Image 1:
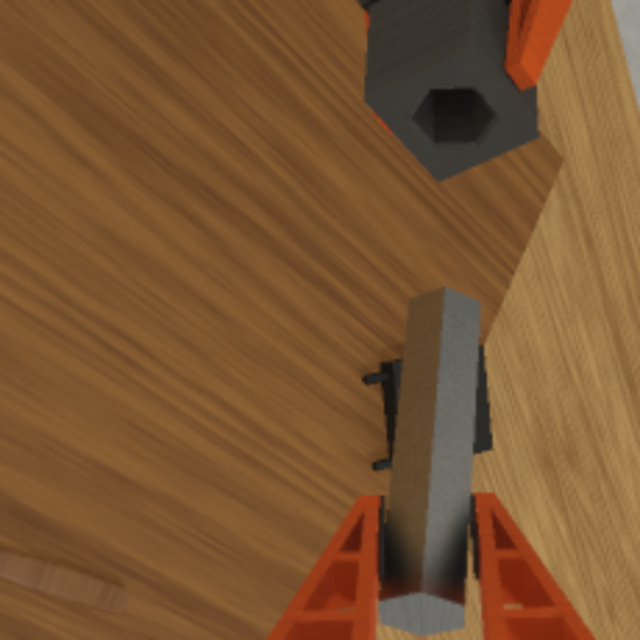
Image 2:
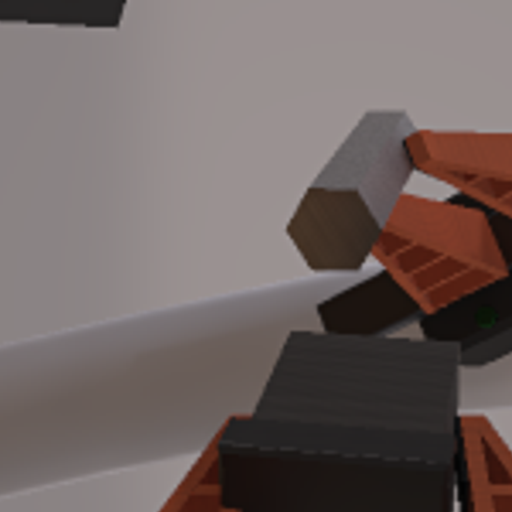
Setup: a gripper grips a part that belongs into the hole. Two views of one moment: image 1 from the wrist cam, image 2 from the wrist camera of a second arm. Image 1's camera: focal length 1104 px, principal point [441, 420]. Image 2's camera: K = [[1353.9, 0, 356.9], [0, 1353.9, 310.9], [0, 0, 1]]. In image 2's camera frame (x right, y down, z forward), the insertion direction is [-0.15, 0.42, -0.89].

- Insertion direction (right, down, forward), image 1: [0.01, -0.86, 0.52]
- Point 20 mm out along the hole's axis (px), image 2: [395, 345]
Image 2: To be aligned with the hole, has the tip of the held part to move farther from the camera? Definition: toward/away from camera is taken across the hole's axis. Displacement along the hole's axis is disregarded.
Yes
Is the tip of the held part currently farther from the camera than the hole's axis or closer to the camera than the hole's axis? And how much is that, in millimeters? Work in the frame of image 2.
Closer, 9.4 mm
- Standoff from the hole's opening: 28.0 mm
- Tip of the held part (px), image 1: [444, 314]
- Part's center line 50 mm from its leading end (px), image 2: [383, 150]
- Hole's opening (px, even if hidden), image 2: [374, 418]
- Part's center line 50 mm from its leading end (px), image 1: [424, 583]
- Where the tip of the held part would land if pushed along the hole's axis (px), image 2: [293, 316]
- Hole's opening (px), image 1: [453, 119]
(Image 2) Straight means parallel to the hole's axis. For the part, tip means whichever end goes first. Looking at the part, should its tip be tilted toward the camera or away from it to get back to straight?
away
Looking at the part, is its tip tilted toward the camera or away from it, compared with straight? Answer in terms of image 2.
toward
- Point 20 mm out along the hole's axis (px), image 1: [453, 211]
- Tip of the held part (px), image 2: [333, 230]
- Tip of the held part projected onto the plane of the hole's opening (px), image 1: [445, 188]
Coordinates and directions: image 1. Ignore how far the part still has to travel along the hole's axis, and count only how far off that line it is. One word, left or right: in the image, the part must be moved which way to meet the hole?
right
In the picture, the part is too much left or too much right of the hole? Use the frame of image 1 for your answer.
Too much left
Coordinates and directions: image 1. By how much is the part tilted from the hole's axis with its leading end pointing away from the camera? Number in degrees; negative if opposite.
+5.0
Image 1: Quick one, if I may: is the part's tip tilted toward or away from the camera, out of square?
Away
